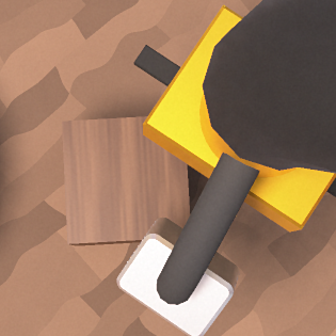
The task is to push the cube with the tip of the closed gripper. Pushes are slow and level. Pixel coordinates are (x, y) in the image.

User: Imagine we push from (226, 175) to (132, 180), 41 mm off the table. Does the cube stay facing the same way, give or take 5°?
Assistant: Yes
